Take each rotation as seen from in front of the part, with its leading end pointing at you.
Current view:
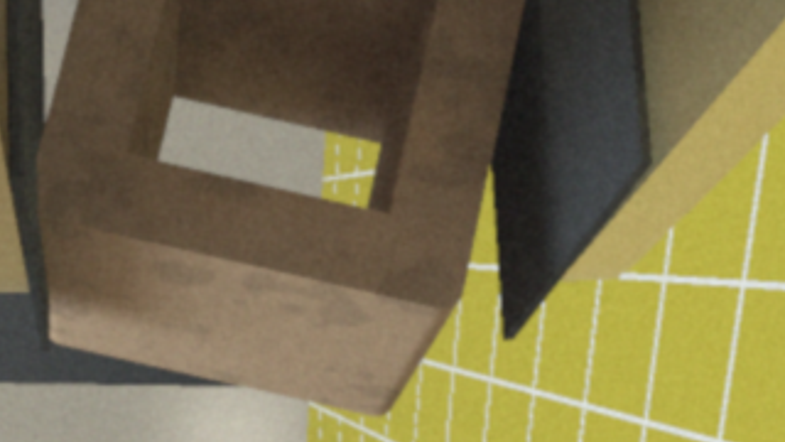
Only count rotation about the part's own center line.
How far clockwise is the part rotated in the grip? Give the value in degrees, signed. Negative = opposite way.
-14.8
